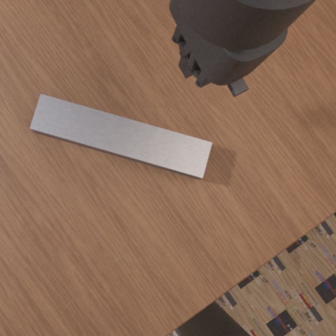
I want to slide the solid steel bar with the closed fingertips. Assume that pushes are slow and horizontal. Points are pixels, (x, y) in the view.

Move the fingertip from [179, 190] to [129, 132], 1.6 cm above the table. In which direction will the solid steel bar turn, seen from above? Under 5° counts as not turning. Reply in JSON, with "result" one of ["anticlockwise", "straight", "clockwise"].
{"result": "anticlockwise"}
